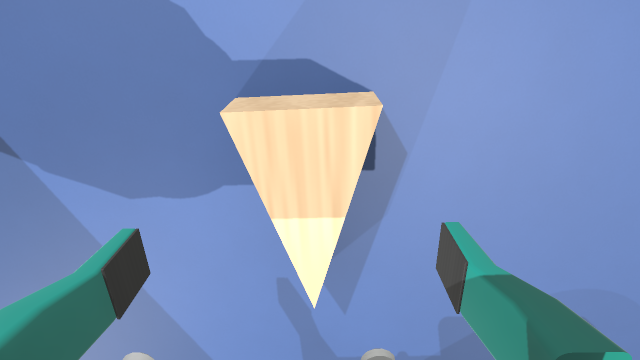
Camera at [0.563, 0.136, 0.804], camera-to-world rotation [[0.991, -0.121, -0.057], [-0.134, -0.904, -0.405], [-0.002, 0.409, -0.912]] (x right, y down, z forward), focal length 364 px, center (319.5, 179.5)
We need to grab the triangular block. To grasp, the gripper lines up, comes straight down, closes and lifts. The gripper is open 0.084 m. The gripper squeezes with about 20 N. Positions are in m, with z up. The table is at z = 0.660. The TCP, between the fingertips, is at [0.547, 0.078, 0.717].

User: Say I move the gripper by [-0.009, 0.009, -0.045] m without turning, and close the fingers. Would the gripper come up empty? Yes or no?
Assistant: No
